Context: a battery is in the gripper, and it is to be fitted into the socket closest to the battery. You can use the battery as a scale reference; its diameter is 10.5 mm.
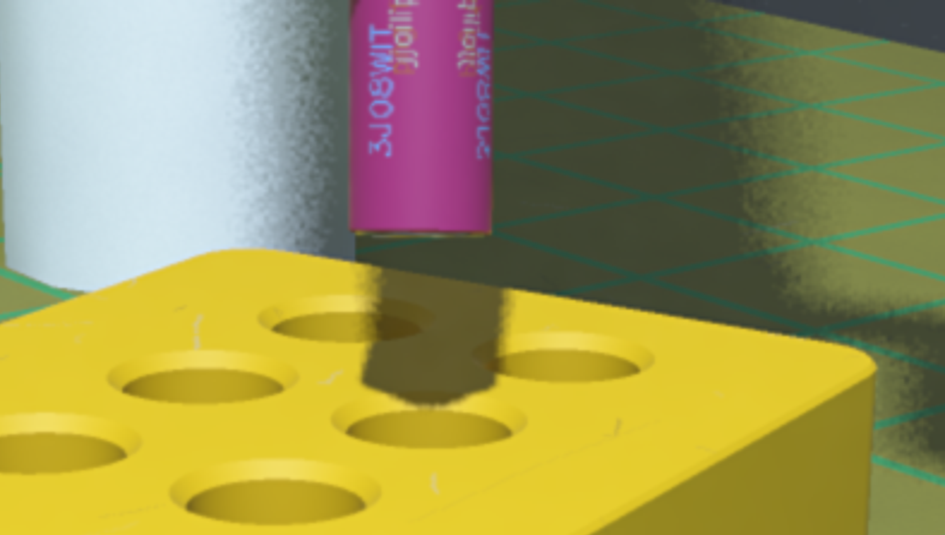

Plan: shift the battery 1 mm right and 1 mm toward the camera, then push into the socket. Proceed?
No. Tilt the battery's tail end 15° toward the camera, pivoting on its lower end. Then make that move, and push it straight in.
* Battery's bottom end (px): (420, 235)
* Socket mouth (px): (429, 419)
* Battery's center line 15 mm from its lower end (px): (421, 29)
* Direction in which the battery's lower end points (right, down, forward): [-0.01, 1.00, 0.09]
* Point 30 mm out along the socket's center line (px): (431, 18)
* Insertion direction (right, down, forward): [-0.04, 0.94, 0.34]
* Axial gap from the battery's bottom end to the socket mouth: 14 mm
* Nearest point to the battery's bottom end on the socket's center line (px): (430, 238)
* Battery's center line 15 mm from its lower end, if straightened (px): (421, 32)
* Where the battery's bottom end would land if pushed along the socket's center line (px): (419, 416)
